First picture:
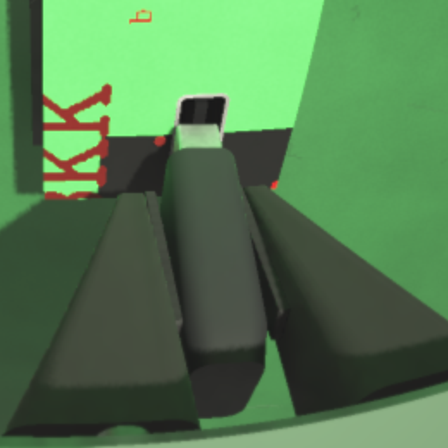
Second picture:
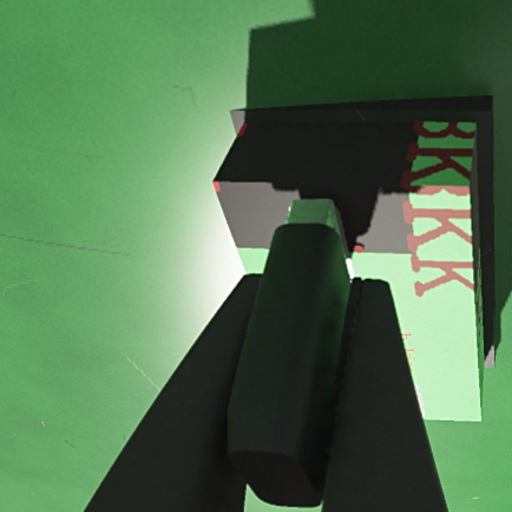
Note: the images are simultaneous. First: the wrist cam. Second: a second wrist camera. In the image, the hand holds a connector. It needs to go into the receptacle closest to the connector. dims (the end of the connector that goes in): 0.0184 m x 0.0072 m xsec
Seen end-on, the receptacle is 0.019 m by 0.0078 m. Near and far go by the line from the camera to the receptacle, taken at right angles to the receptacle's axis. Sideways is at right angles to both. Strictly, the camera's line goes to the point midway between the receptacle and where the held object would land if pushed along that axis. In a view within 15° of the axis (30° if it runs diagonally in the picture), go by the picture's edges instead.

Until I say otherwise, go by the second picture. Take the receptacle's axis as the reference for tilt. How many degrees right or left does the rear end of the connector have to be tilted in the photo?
3° left.

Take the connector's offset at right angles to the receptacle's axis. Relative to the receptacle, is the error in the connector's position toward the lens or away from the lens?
Toward the lens

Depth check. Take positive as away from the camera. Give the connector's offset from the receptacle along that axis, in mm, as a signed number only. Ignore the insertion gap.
-4.1
